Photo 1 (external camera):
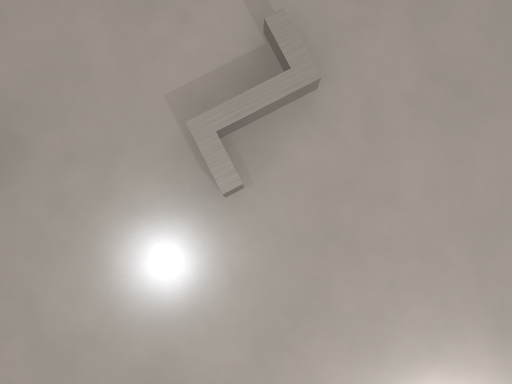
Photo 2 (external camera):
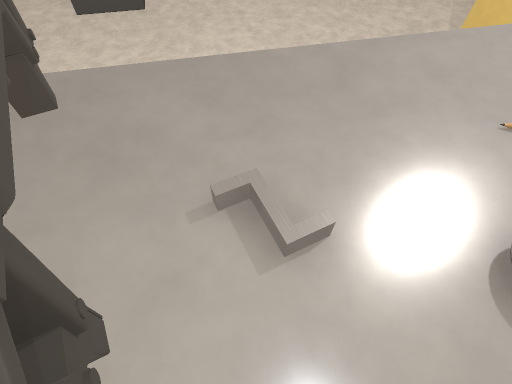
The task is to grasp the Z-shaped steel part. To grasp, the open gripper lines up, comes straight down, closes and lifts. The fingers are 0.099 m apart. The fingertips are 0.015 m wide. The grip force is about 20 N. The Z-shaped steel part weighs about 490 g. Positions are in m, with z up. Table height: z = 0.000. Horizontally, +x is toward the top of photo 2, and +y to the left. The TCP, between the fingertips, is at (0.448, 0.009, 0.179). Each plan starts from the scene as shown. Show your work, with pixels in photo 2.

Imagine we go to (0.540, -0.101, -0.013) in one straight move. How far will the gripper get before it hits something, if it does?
Path of the gripper's tip: (53, 196) to (289, 227)
Height above the table: 0.179 m to -0.013 m
After 0.189 m, a finger hits the Z-shaped steel part at (250, 182).
Answer: About 0.189 m

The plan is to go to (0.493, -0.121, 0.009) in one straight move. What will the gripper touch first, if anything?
Path of the gripper's tip: (53, 196) to (317, 262)
Height above the table: 0.179 m to 0.009 m
After 0.196 m, a finger hits the Z-shaped steel part at (283, 210).
Answer: The Z-shaped steel part

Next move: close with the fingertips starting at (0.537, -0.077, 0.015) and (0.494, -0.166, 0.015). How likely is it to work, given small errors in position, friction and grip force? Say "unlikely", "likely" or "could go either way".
Open fingertips: (267, 216) and (369, 259)
Their height above the table: 0.015 m
Way in: a finger hits the Z-shaped steel part at (266, 211).
Answer: unlikely

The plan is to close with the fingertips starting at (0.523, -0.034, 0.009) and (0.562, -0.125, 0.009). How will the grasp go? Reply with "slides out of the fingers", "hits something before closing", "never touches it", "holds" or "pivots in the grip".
Open fingertips: (222, 232) and (313, 198)
Their height above the table: 0.009 m
Way in: clear.
The fingers overlap it by 0.018 m from their tips.
Width at the pads: 0.014 m
Once gripped, the pads press on it head-on.
Weight: about 490 g
Center of mass: (269, 210), 0.002 m horizontally from the middle of where it's gripped
The pads can hold that.
Answer: holds
